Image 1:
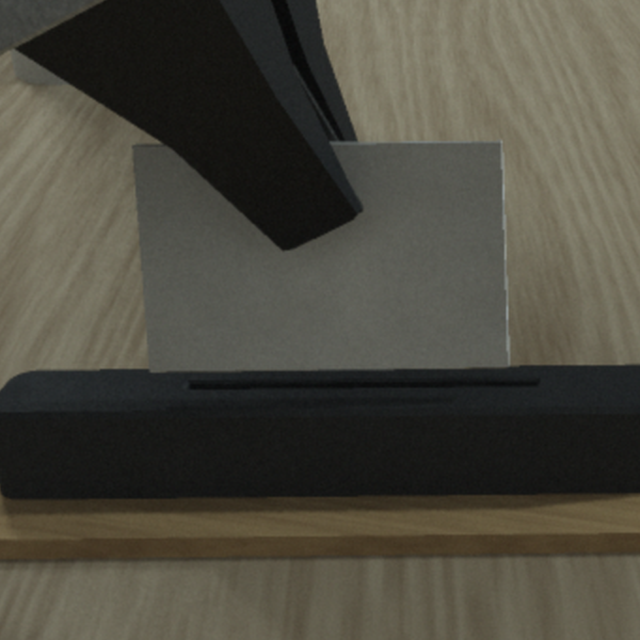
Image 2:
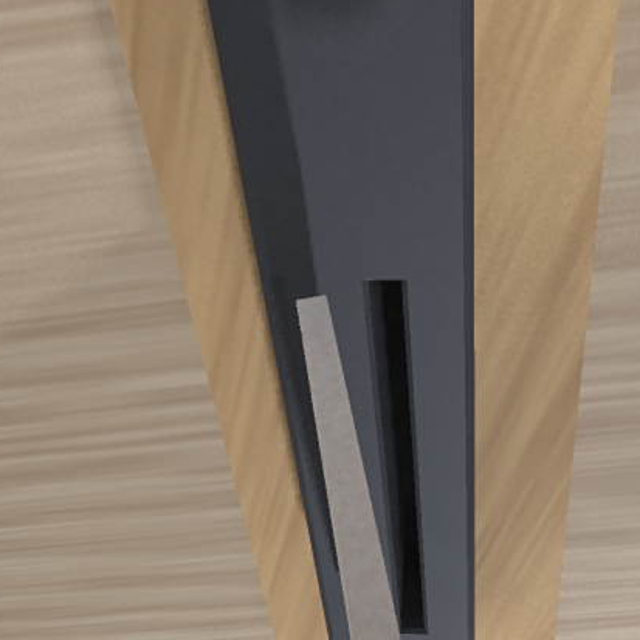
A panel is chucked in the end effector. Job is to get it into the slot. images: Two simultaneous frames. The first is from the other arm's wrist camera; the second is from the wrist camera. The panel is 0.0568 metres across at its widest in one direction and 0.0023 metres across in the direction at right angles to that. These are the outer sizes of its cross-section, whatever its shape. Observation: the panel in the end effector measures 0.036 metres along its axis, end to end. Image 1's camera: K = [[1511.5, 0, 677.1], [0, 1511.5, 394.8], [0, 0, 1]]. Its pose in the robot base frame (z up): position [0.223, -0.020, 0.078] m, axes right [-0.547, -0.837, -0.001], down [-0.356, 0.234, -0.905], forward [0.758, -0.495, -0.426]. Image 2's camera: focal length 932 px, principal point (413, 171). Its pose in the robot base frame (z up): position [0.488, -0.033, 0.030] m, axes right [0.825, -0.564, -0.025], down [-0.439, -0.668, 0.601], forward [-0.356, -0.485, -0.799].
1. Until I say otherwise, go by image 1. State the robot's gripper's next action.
Tilt the panel's tail end 3° left and 14° toward the camera, pivoting on its leading end. Shift the panel 4.7 mm right and 4.3 mm away from the camera. Then slide it straight in.
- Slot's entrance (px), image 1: (362, 383)
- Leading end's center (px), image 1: (330, 369)
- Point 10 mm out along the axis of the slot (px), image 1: (356, 326)
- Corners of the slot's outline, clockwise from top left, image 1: (189, 381), (537, 378), (536, 385), (184, 388)
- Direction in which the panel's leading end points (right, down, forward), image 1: [0.01, 0.98, 0.19]
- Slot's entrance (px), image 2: (401, 489)
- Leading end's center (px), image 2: (342, 512)
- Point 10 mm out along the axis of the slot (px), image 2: (397, 584)
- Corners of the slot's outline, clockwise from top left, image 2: (367, 284), (401, 283), (424, 632), (400, 632)
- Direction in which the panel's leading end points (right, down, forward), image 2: [-0.22, -0.58, 0.79]
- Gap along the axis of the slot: 4.9 mm
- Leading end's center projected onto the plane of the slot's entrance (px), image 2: (346, 467)
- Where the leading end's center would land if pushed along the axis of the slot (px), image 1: (333, 397)
